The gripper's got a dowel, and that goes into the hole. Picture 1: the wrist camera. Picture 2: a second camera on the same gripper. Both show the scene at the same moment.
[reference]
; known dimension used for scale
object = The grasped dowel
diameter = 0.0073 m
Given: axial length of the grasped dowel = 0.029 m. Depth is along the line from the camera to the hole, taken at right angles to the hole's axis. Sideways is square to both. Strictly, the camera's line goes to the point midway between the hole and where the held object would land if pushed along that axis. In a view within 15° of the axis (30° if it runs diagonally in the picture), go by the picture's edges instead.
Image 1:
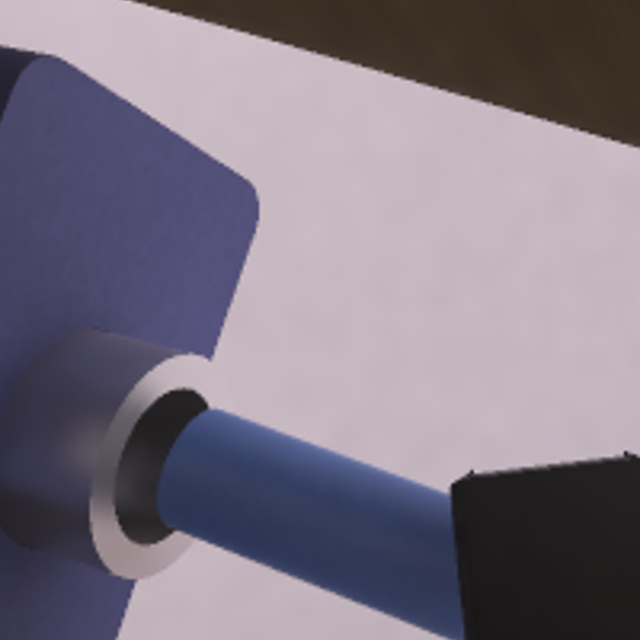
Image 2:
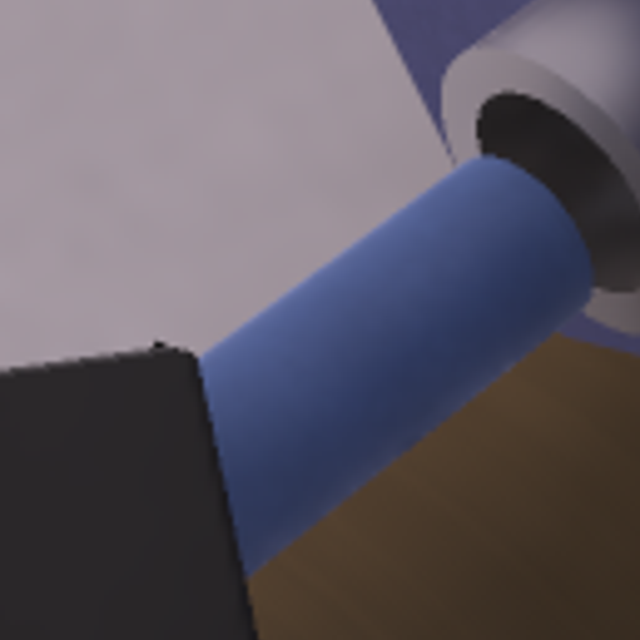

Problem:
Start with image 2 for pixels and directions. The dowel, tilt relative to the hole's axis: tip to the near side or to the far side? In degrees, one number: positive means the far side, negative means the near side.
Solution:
6
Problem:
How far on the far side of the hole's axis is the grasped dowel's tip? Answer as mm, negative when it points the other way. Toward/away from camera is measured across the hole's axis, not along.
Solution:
1
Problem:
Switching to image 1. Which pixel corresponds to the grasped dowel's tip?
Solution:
(196, 468)
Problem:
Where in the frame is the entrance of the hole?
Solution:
(166, 466)
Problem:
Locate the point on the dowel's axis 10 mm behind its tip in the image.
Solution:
(344, 525)
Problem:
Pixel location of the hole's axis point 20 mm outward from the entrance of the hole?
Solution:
(468, 553)
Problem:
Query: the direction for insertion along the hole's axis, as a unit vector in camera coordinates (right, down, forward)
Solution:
[-0.92, -0.19, 0.35]
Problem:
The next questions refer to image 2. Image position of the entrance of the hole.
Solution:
(563, 193)
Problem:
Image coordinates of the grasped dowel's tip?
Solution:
(521, 237)
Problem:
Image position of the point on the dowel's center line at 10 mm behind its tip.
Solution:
(339, 376)
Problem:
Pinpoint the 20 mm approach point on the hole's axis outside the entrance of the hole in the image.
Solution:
(178, 500)
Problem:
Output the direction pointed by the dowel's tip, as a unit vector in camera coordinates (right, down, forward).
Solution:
[0.75, -0.47, 0.47]
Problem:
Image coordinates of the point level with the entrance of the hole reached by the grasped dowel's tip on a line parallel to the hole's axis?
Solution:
(563, 204)
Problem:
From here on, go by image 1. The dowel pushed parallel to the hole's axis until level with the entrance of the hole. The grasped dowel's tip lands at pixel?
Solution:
(163, 459)
